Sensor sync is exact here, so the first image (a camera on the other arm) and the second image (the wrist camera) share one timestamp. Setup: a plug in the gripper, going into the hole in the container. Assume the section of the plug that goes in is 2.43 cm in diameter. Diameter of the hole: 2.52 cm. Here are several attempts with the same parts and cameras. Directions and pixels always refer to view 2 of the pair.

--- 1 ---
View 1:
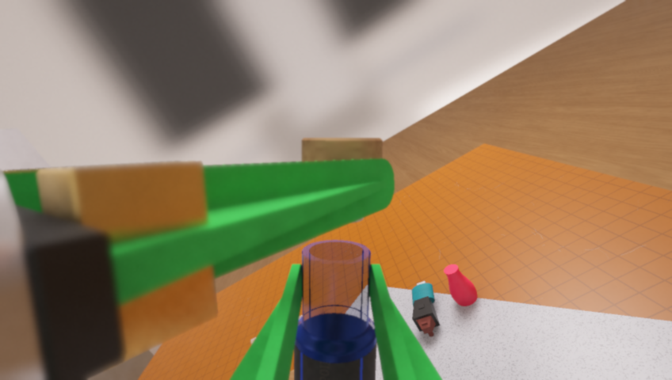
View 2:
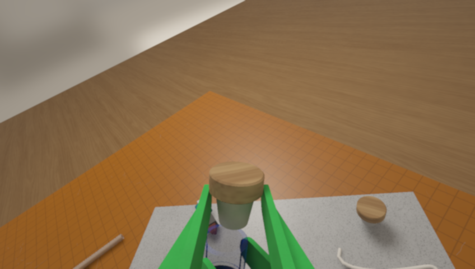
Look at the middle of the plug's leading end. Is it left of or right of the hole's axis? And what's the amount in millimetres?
Right, 4.7 mm
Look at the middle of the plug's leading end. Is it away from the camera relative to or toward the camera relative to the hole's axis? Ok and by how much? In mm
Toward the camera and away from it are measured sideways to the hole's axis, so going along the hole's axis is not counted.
Toward, 2.6 mm
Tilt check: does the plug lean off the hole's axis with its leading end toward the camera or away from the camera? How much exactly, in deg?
0 deg
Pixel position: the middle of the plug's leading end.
[233, 220]
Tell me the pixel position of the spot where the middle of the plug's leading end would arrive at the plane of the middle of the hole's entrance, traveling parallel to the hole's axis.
[231, 241]

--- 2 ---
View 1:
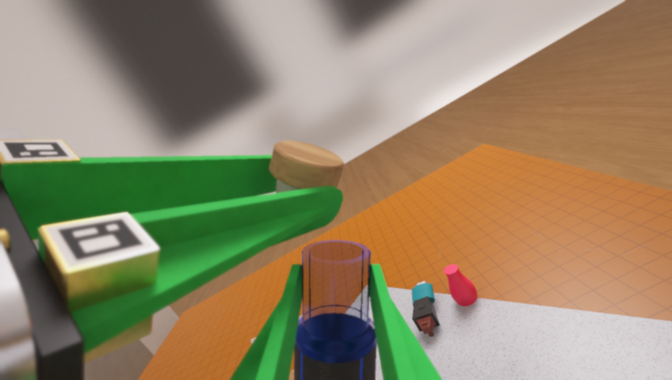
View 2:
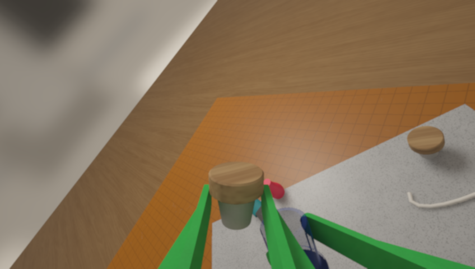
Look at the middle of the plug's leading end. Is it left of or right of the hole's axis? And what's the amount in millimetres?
Left, 27.8 mm
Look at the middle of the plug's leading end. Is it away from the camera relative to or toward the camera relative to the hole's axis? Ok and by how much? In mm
Away, 4.3 mm
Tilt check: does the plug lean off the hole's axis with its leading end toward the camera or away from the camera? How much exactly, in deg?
Away, 3 deg
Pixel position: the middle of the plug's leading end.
[236, 220]
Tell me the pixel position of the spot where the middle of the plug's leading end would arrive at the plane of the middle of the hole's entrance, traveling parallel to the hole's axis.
[242, 234]

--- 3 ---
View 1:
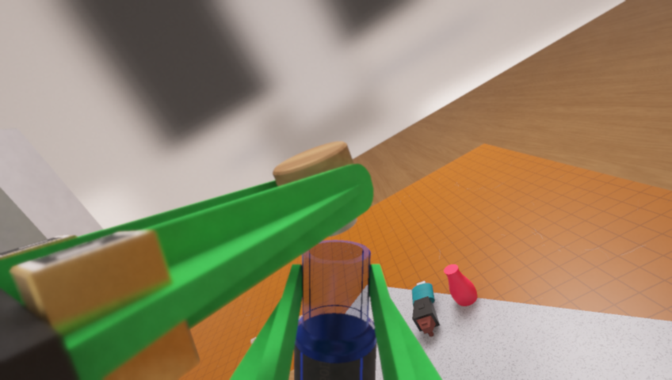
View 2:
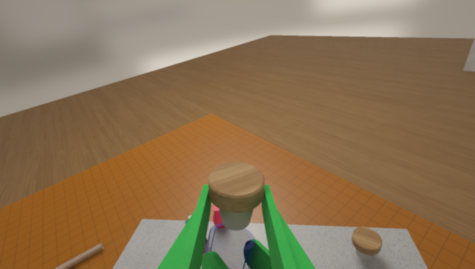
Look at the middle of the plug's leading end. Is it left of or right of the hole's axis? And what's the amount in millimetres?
Left, 0.1 mm
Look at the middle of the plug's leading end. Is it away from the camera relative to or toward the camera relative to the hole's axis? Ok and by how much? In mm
Away, 0.4 mm
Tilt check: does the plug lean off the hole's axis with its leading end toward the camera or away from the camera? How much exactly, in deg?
Away, 21 deg
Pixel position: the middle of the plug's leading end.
[236, 218]
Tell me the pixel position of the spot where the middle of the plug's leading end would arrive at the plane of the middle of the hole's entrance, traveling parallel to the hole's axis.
[232, 234]

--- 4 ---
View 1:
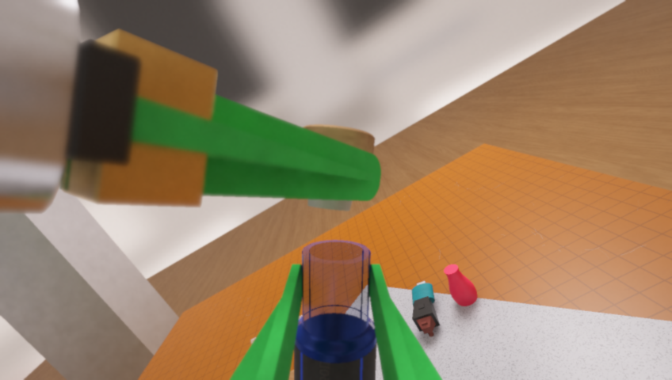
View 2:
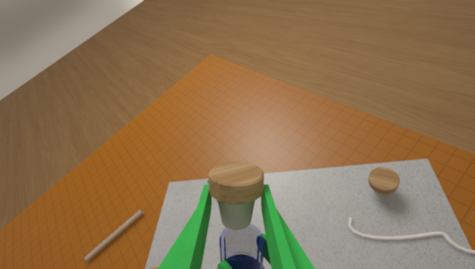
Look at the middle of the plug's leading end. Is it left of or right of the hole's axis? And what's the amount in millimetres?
Left, 3.9 mm
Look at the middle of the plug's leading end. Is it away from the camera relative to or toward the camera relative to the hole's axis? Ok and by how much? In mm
Toward, 1.0 mm
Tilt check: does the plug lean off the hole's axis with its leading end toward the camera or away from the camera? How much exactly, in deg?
Toward, 11 deg
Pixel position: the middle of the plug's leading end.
[236, 220]
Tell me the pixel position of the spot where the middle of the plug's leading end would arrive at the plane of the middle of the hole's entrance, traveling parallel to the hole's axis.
[236, 240]

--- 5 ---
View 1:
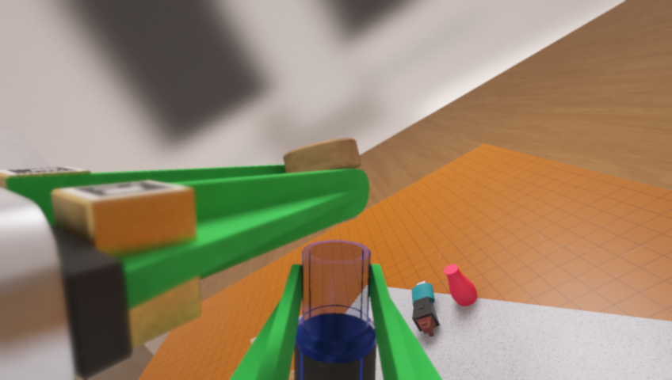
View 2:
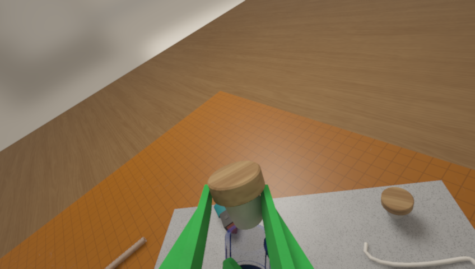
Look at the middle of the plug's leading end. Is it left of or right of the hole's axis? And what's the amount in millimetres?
0.0 mm
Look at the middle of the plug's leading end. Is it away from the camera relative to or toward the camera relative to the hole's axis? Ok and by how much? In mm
Away, 0.1 mm
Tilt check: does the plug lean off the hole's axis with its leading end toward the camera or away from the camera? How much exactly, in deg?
Away, 2 deg
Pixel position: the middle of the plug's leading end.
[248, 219]
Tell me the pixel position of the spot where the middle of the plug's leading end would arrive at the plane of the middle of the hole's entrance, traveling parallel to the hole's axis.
[248, 236]

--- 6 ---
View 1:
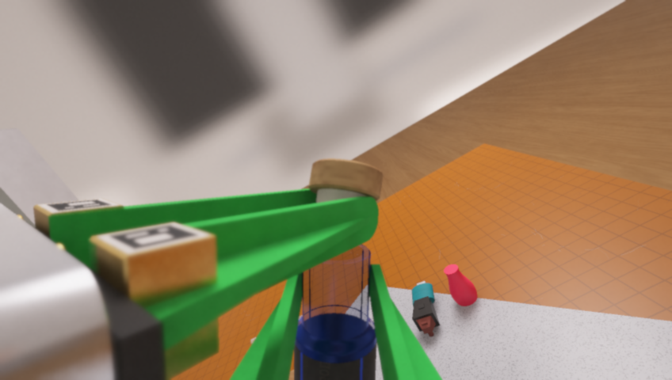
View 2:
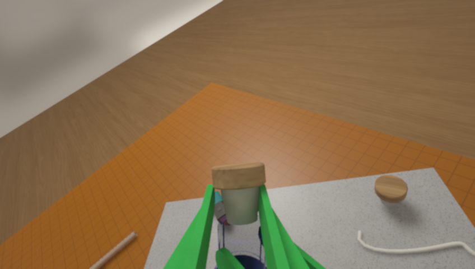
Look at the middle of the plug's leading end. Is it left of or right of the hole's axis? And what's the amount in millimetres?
0.0 mm
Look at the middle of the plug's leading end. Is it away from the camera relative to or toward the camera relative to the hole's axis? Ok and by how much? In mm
0.0 mm
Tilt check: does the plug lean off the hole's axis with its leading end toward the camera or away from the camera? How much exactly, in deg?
Toward, 20 deg
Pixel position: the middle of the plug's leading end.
[242, 220]
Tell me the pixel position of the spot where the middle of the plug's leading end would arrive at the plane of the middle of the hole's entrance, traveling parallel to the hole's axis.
[242, 225]
